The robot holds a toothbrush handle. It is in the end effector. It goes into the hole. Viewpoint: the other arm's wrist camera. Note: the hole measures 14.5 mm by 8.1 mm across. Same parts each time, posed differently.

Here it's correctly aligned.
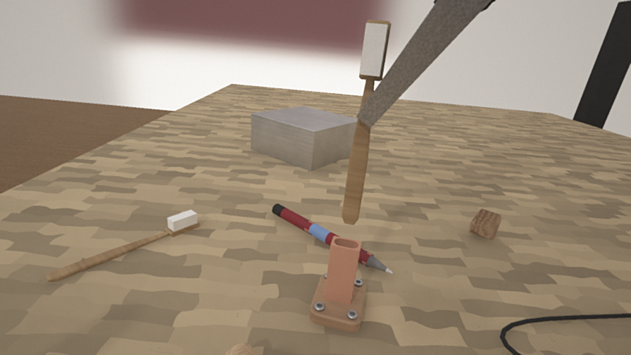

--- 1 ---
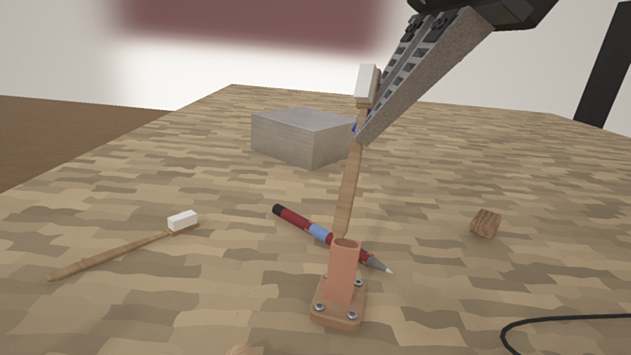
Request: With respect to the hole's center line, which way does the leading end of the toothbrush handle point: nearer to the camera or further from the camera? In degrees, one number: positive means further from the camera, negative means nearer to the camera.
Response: -29.0
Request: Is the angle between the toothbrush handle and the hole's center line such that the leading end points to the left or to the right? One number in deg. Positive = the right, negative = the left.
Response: -3.5
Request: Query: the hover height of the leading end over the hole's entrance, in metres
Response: 0.0028 m

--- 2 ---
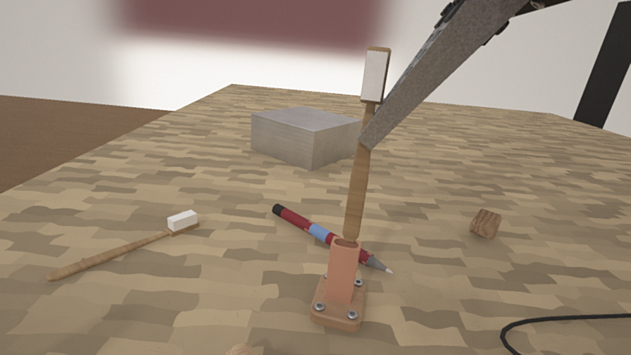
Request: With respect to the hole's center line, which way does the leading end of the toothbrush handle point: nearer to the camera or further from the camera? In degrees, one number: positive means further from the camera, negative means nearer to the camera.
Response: -0.3
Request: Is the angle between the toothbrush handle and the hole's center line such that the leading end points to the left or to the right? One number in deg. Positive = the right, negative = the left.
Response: -0.2
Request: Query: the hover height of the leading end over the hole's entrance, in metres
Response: 0.0024 m

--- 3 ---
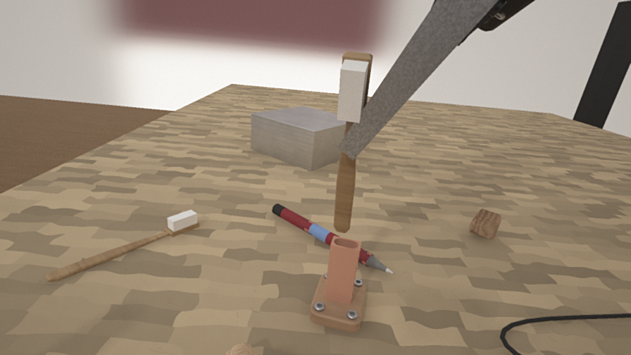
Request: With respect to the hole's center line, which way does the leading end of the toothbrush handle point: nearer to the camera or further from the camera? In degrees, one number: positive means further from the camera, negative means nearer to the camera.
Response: 20.1
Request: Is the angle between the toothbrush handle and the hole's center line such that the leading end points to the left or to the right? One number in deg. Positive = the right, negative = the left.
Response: 1.3
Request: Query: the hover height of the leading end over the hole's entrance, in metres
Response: 0.0058 m

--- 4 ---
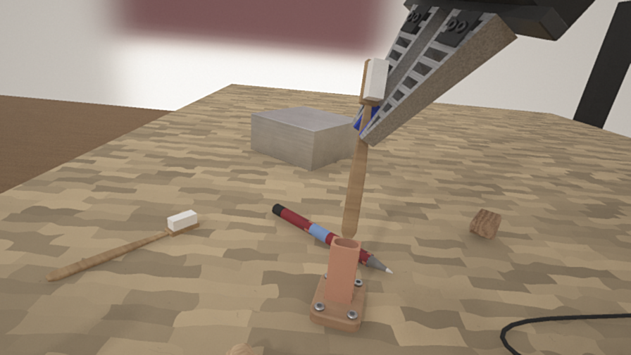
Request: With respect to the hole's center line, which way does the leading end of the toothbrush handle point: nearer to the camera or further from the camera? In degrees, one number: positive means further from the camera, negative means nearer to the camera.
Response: -19.2
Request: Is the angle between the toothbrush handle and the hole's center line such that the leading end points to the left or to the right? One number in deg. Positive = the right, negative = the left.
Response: -0.4
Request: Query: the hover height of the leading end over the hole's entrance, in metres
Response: 0.0007 m

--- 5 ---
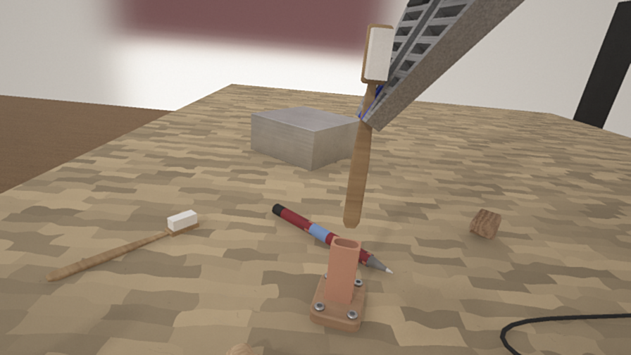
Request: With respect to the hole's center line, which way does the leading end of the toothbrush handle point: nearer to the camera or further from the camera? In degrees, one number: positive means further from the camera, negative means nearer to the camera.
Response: -0.3
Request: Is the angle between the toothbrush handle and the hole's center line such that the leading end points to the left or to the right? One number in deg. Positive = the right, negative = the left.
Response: -0.1
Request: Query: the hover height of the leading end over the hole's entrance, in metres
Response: 0.0117 m

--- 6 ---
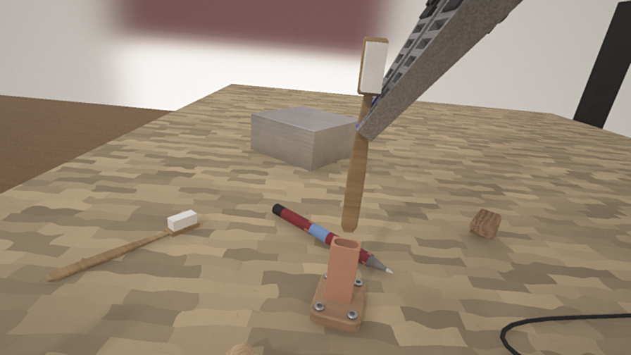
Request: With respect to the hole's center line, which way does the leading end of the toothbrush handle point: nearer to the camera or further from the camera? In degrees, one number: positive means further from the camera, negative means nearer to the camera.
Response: 2.0
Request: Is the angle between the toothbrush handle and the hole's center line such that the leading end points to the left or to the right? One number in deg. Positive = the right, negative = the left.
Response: 0.1
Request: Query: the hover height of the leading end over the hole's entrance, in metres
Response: 0.0063 m

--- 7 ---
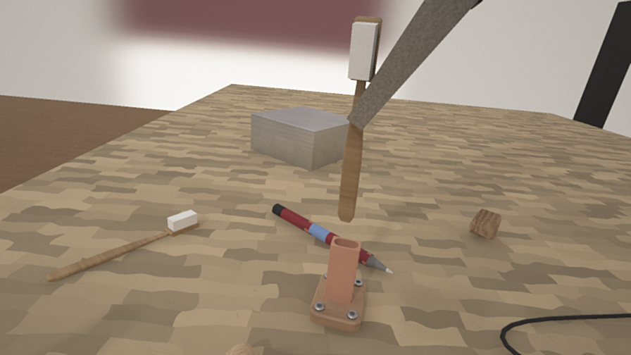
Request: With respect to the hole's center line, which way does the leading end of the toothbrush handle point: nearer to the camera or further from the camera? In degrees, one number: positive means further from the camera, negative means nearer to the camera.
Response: 8.1
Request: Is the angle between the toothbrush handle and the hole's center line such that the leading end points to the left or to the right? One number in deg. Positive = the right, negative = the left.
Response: 1.1
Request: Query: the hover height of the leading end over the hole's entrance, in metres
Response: 0.0144 m
